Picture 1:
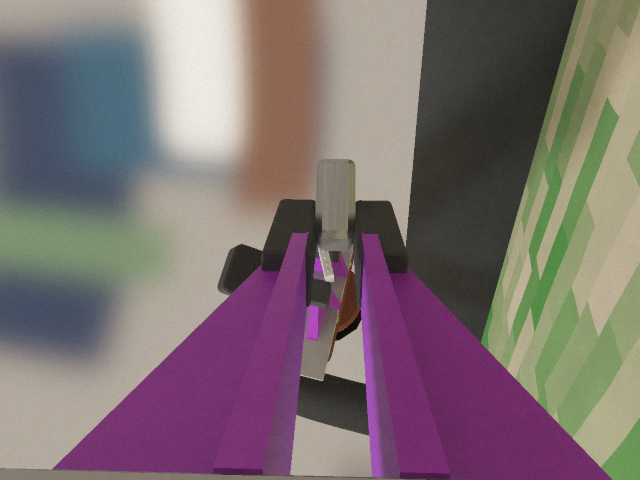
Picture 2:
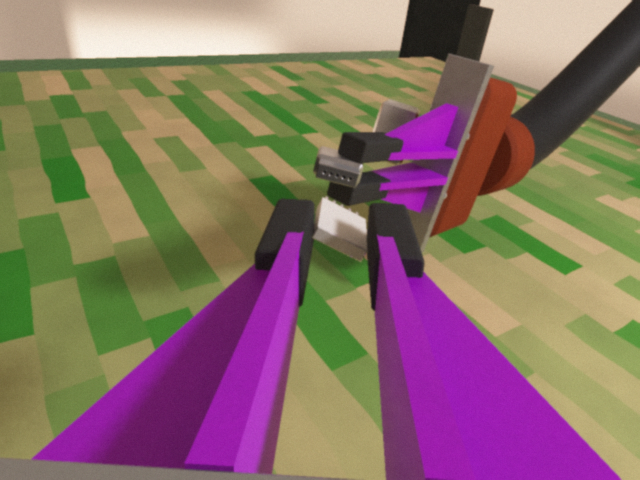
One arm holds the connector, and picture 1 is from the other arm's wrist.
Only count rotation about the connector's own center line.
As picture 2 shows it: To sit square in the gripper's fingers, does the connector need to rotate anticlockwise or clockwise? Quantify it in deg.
anticlockwise, 26 degrees
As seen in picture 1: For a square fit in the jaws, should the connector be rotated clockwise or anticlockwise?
clockwise
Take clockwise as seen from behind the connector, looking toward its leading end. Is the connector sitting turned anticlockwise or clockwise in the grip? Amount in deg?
clockwise, 26 degrees
